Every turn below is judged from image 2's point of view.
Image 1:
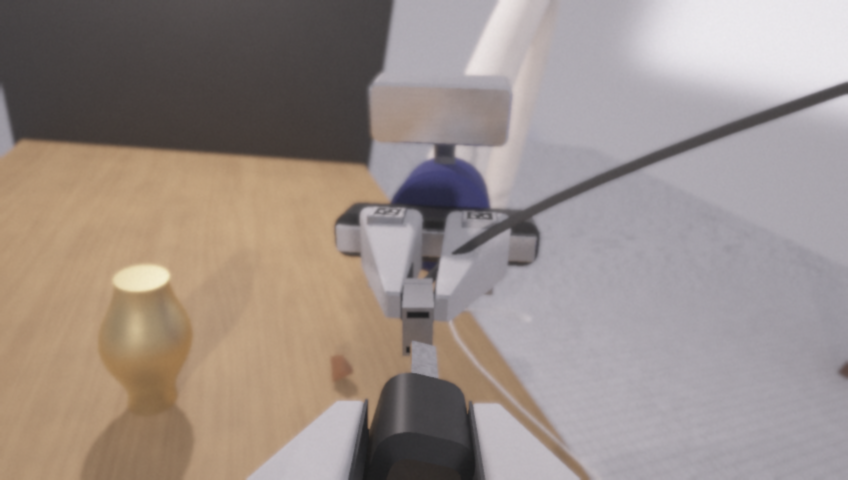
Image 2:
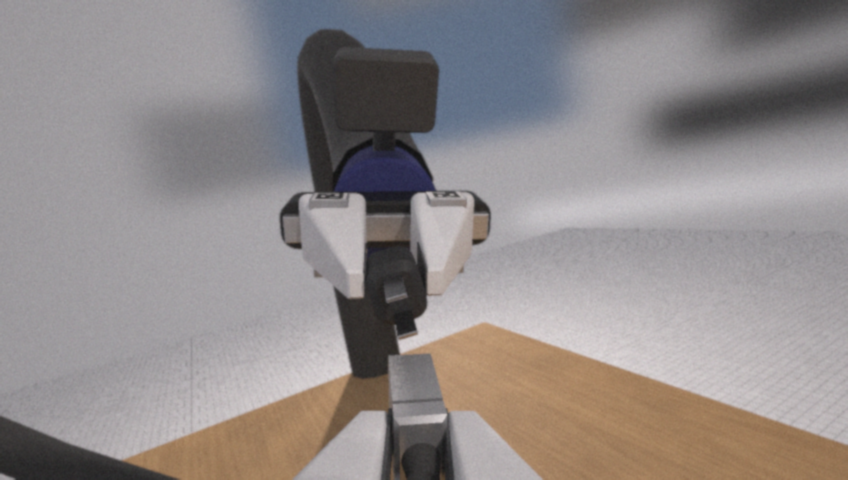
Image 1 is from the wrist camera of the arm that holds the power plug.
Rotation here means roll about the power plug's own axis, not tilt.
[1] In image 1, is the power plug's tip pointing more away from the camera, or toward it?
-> Away

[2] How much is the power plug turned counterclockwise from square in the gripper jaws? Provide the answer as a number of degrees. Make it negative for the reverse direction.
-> 15
